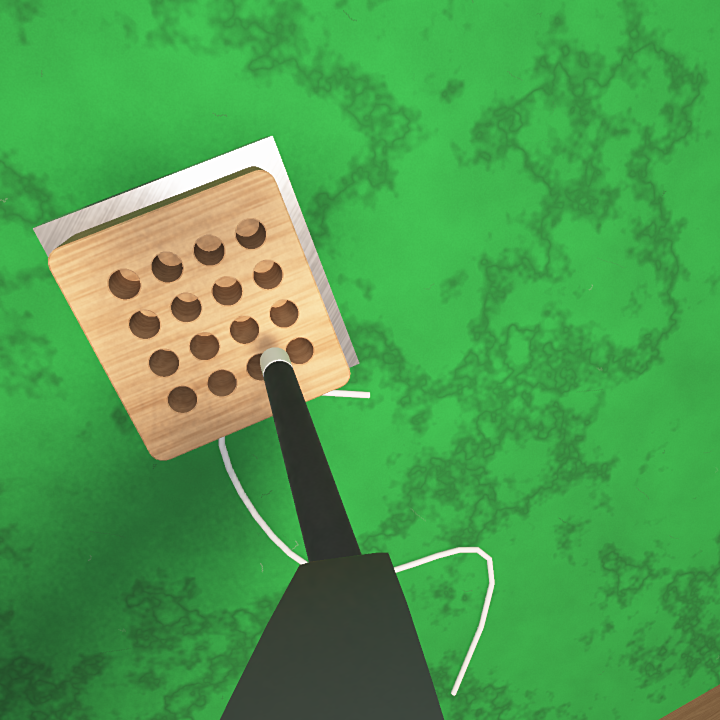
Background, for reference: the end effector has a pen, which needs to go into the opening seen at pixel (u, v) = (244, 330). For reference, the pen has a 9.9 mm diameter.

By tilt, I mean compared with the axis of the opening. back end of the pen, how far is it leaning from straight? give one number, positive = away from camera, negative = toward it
+2°
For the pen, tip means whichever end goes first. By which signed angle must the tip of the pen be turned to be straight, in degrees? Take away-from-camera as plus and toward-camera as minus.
+2°
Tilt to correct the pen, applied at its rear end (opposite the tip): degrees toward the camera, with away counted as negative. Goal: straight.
2°
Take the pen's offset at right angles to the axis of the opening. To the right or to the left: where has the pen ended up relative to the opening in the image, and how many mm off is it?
To the right, 7.6 mm
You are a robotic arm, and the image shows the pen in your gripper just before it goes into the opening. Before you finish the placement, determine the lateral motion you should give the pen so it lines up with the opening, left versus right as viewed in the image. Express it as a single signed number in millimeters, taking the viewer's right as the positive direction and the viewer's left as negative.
-7.6 mm
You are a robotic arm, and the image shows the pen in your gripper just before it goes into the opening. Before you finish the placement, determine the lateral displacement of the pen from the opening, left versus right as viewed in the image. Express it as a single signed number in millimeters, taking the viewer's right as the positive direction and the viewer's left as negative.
+7.6 mm
